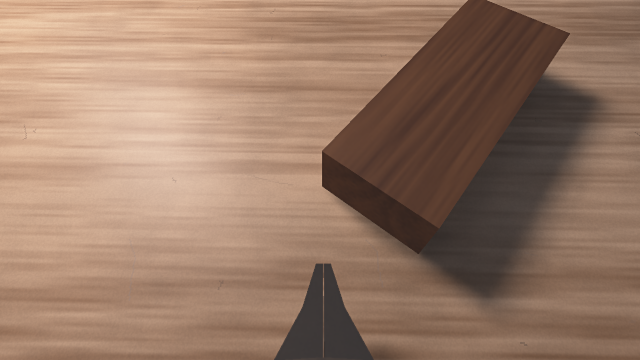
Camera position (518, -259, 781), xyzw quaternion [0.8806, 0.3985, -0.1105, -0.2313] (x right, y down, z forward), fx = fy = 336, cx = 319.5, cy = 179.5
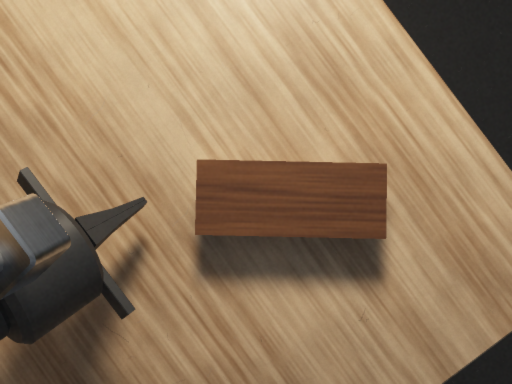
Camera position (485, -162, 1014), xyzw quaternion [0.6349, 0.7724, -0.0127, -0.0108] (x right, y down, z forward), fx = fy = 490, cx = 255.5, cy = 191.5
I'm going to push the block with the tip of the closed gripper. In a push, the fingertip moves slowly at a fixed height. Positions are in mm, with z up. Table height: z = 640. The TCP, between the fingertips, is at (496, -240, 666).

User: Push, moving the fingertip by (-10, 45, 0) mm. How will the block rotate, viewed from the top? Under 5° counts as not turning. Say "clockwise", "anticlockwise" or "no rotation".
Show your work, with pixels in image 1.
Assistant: The push goes from (323, 273) to (392, 179).
In image 1, it goes mostly up.
The center of mass is at (449, 108). Projected to the push's height, it's at (456, 92).
The push's line passes through the center of mass.
Pushing up, through the center of mass, slides it with almost no turn.
Answer: no rotation

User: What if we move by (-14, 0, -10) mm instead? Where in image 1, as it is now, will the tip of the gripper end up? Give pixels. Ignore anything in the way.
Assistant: (299, 252)
